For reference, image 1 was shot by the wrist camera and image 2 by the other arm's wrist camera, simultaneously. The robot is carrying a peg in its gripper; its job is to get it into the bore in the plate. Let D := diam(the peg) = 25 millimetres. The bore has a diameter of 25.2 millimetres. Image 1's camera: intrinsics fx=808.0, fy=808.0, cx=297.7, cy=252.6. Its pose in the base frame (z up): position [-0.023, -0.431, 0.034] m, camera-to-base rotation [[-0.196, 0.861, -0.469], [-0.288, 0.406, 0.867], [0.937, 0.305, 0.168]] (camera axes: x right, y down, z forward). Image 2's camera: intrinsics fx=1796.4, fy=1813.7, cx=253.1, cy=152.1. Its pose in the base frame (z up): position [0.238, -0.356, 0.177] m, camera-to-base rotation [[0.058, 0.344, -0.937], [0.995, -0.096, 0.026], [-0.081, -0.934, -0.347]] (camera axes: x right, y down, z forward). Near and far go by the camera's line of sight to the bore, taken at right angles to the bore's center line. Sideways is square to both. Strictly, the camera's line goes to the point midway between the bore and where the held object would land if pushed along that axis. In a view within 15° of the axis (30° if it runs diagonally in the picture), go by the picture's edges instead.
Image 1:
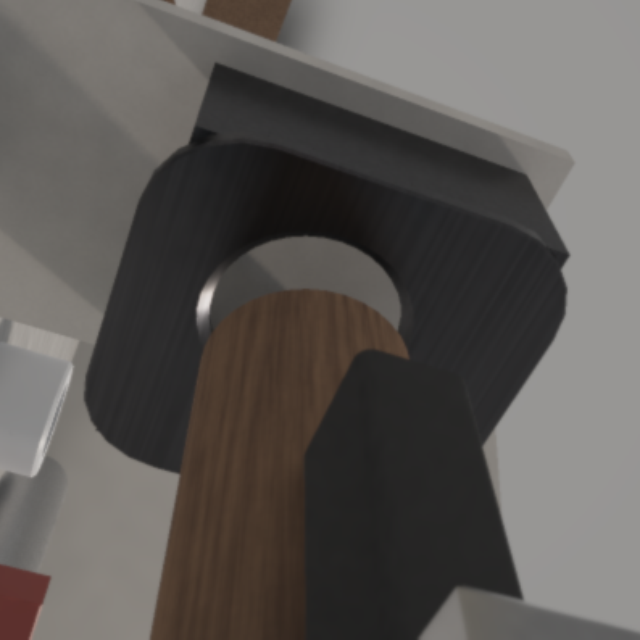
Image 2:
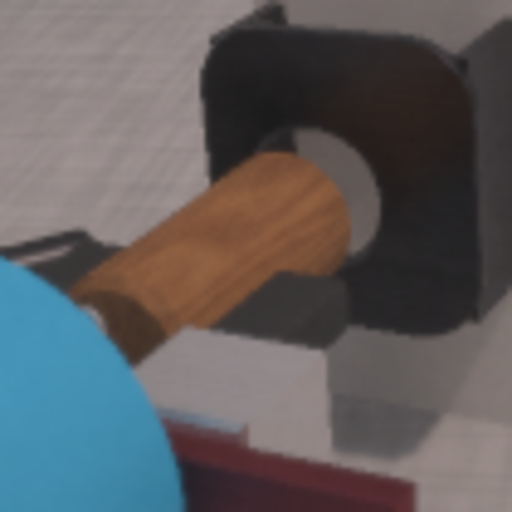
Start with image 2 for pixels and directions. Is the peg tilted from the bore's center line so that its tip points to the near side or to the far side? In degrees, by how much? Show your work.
If it were straight, the peg would be seen about 36° from end-on
It's seen about 36° from end-on
Its rear end leans 36 - 36 = 0°
So: 0°

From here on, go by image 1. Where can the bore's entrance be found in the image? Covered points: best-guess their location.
(305, 325)

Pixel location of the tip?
(305, 366)

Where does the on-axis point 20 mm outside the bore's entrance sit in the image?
(304, 433)

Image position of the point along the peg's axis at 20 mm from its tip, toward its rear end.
(304, 492)

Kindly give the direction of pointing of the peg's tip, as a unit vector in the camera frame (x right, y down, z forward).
[0.01, -0.51, 0.86]

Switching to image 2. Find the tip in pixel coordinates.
(293, 214)

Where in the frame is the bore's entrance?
(314, 197)

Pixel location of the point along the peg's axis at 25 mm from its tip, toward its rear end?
(222, 270)

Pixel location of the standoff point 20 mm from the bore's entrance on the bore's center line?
(261, 240)

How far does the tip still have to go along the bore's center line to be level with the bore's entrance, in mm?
8.3 mm

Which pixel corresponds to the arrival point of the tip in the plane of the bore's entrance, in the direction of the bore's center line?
(314, 197)

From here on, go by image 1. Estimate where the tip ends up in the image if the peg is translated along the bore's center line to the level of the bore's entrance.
(305, 325)
